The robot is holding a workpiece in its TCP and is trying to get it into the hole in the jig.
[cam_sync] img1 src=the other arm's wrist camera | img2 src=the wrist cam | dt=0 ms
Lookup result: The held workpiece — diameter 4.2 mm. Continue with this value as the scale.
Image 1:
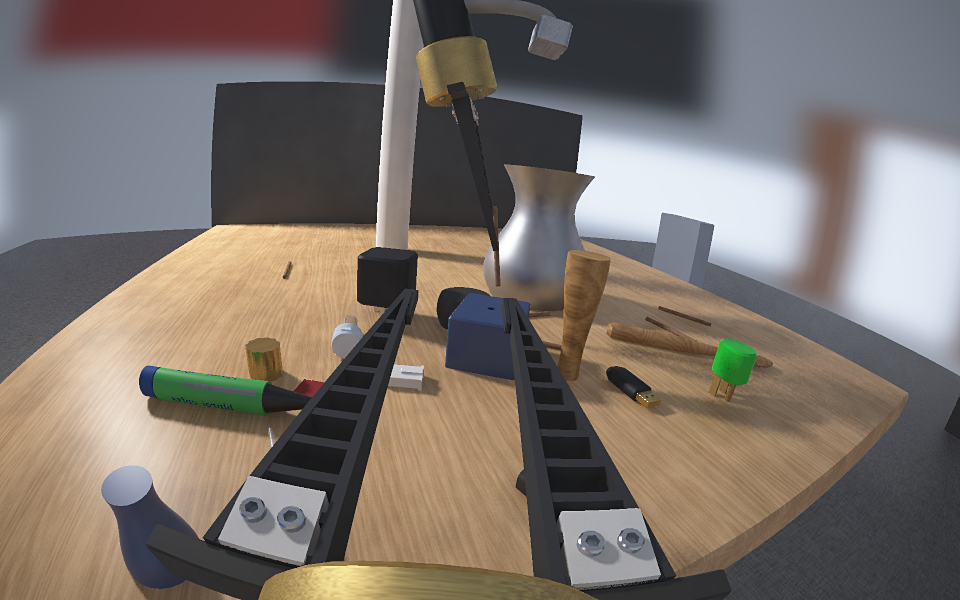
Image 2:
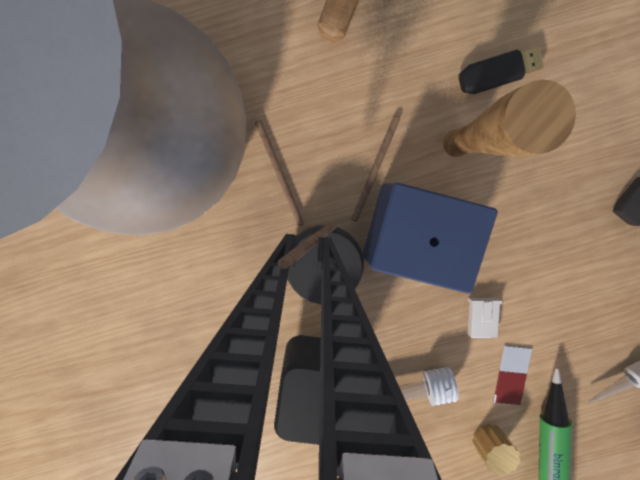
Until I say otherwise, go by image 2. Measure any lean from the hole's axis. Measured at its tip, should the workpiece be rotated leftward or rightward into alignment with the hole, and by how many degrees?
Leftward, 19°
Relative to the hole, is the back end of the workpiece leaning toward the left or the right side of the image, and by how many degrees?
Toward the left side, 19 degrees
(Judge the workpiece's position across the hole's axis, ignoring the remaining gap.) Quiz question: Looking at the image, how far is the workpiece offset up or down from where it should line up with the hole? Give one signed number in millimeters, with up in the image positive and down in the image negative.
+9.2 mm
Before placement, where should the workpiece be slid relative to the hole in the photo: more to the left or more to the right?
It should be slid more to the right.
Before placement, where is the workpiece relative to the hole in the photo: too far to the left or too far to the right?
It's too far to the left.
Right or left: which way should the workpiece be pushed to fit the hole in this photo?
It should be pushed to the right.
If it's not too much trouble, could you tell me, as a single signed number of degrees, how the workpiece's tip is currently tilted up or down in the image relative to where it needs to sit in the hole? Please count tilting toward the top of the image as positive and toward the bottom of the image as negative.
+7°
